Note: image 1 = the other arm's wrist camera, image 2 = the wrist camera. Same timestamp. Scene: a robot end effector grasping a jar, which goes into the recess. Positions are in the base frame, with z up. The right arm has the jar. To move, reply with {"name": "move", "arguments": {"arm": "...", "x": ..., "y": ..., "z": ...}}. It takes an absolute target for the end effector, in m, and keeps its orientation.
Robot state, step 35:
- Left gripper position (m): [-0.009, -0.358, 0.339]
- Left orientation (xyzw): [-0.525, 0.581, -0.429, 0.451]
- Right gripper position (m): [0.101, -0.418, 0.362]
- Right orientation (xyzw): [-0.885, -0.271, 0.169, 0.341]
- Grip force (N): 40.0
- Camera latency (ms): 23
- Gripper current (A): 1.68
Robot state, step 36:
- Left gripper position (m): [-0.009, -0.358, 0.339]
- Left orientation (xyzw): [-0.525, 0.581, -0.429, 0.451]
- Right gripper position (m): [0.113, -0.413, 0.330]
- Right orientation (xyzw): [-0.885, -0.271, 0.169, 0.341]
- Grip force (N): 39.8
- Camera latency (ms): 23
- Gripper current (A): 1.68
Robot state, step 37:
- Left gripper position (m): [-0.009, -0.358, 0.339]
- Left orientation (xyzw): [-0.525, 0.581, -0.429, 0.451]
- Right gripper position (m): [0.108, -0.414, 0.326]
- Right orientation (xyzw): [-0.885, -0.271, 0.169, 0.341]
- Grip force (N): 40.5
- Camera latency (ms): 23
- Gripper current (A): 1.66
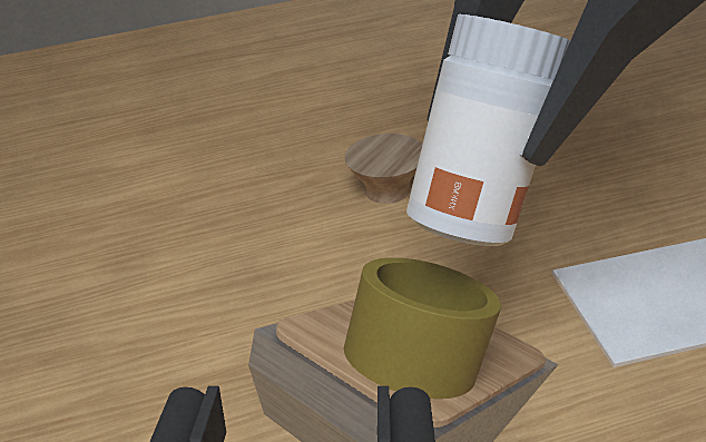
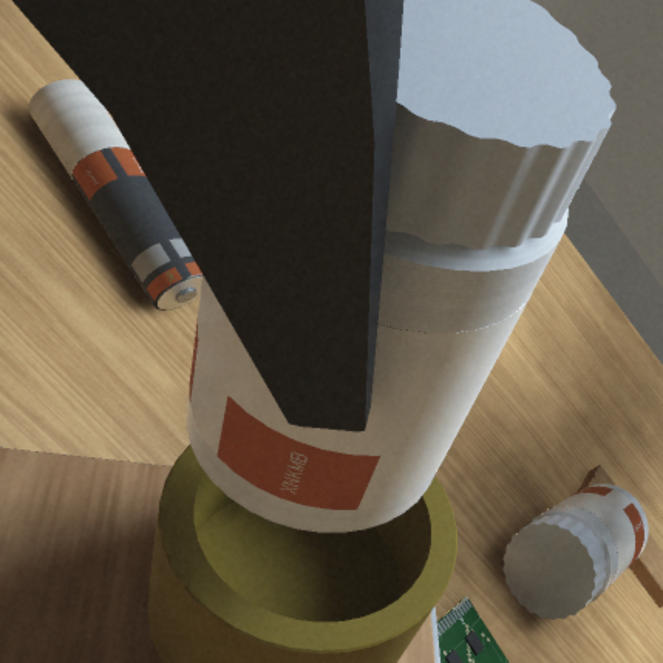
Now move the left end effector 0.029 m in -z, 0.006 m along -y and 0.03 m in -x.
{"name": "move", "arguments": {"arm": "left", "x": -0.039, "y": -0.364, "z": 0.310}}
